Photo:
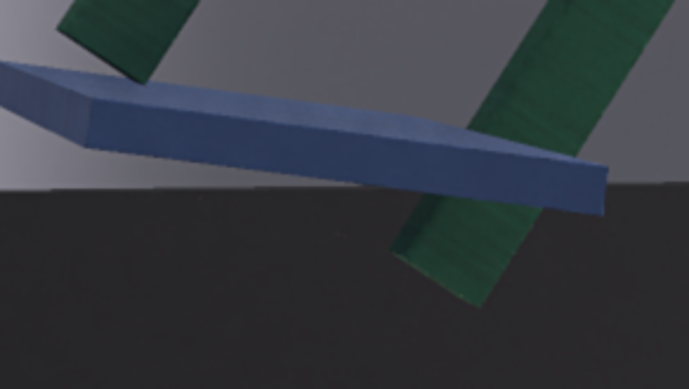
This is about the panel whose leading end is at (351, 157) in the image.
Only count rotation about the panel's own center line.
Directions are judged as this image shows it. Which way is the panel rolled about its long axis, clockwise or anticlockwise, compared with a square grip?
Anticlockwise
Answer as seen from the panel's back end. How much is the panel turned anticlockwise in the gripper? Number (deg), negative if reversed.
-26
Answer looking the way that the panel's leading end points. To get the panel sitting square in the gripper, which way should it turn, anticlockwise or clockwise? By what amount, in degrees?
Anticlockwise, 26°
